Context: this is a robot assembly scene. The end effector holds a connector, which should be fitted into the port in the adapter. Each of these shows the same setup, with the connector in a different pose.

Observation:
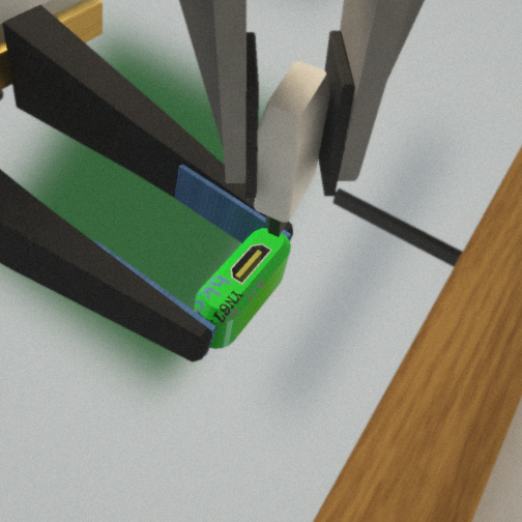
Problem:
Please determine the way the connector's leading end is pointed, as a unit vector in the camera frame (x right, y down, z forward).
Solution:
[0.01, 0.51, 0.86]

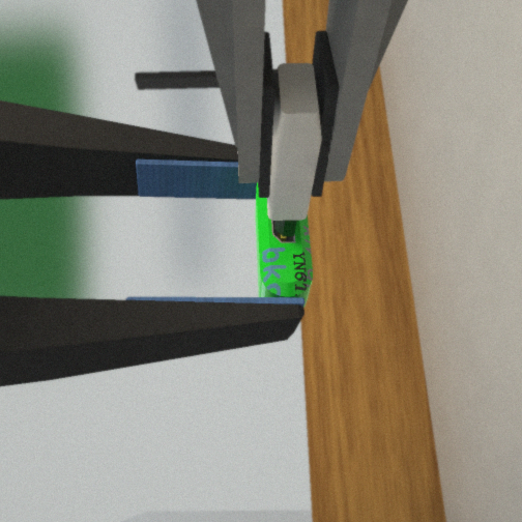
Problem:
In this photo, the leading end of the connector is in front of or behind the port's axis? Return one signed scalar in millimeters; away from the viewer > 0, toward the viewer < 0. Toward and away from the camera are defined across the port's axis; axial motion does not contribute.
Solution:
0
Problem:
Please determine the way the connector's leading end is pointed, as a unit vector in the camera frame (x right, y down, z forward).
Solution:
[0.01, 0.51, 0.86]

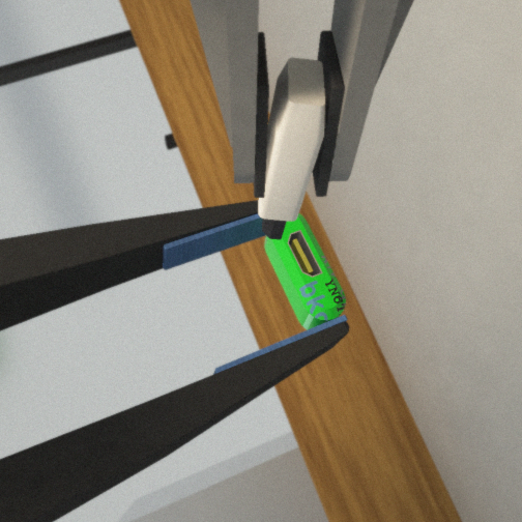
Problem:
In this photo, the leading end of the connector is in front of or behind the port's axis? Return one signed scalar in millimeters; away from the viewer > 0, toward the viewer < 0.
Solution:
-6
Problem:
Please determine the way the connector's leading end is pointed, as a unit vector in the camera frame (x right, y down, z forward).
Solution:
[-0.10, 0.57, 0.82]

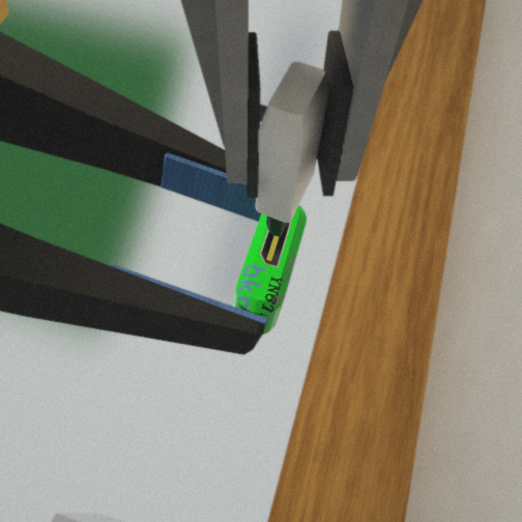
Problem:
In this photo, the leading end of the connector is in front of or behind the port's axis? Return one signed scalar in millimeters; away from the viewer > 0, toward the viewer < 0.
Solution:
0
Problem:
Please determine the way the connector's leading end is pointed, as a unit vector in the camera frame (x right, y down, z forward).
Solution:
[0.01, 0.51, 0.86]

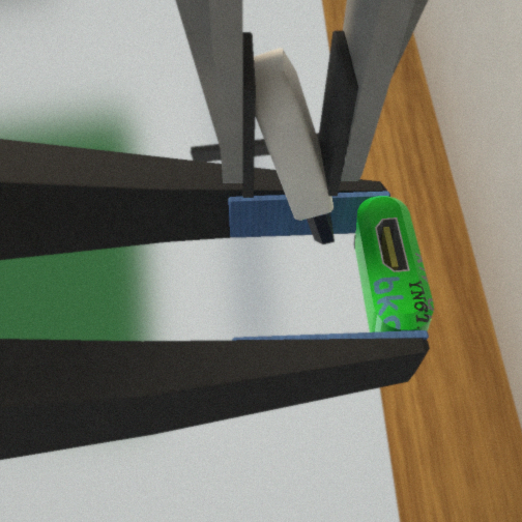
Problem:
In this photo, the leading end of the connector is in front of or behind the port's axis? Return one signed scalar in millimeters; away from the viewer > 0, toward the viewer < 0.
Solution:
3
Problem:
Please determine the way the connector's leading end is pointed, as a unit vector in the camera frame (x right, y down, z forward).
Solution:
[0.35, 0.74, 0.57]
